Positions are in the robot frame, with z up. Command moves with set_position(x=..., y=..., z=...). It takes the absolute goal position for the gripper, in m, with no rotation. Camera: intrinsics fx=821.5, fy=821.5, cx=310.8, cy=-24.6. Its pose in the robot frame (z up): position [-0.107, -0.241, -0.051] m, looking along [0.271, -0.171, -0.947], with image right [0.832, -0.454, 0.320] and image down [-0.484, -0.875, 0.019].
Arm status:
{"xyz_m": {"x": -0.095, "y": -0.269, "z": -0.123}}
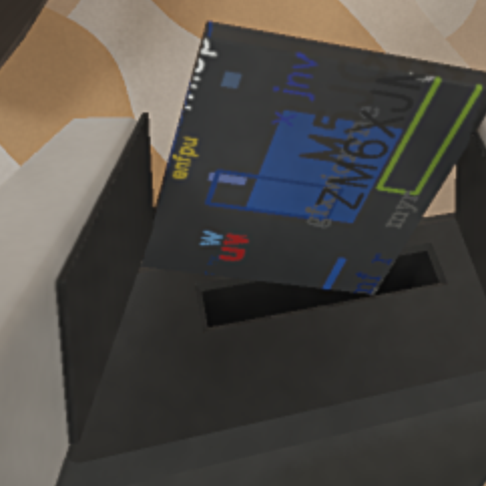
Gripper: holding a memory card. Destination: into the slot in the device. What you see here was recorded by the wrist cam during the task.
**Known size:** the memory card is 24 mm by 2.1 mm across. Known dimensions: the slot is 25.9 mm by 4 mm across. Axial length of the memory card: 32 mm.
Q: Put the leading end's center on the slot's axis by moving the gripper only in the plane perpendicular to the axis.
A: set_position(x=-0.088, y=-0.272, z=-0.123)
